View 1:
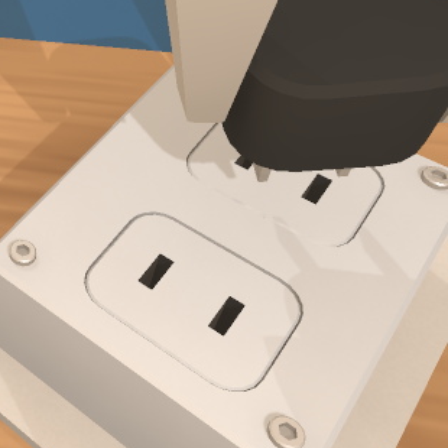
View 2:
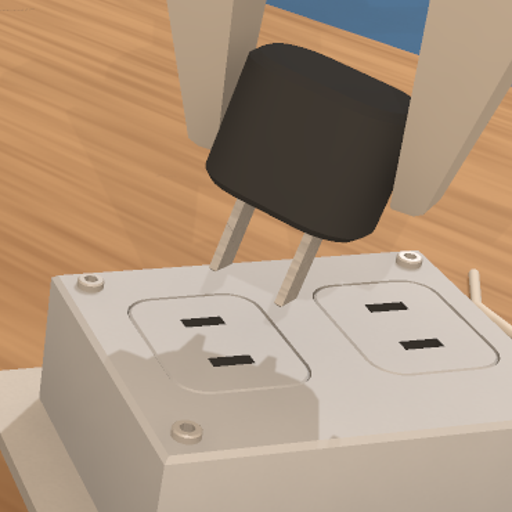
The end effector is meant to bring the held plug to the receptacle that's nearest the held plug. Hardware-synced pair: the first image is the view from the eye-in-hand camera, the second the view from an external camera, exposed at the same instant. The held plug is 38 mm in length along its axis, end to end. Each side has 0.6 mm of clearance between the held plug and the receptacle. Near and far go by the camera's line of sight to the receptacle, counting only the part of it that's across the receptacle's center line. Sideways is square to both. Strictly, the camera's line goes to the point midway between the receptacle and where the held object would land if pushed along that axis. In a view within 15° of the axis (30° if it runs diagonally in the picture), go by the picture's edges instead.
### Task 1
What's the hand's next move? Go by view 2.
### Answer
Swing the held plug's top 12° left and 6° to the near side, pivoting on its bottom. Roll it 40° clockwise, as seen from its top. Shift the held plug 4.1 mm left and 4.8 mm to the near side. Then push it straight in.
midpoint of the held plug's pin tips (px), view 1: (296, 164)
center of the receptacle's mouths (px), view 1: (282, 171)
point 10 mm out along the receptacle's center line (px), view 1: (299, 136)
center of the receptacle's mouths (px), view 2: (217, 340)
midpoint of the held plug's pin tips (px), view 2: (251, 284)
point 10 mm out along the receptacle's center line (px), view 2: (225, 289)
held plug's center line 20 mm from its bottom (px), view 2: (297, 178)
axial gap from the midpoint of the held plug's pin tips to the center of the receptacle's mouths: 9.1 mm
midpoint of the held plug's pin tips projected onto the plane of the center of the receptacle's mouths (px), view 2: (243, 331)
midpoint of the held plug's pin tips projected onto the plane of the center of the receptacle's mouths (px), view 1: (281, 196)
